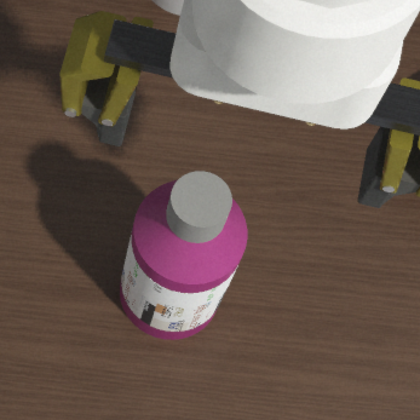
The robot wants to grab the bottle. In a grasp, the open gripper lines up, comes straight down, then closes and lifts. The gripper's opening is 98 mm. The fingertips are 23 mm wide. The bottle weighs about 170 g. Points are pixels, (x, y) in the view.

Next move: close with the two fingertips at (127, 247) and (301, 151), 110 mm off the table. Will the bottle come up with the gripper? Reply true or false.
true
